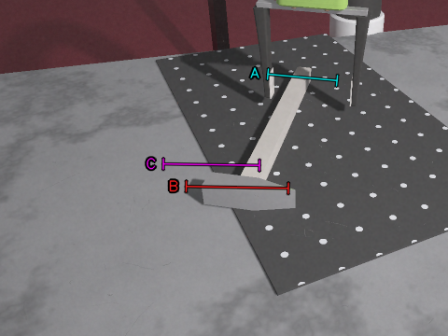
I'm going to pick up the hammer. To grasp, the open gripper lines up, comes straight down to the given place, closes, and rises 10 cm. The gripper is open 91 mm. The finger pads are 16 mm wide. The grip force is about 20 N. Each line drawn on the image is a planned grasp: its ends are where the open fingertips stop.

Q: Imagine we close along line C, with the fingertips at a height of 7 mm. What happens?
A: A finger hits the hammer on the way in.
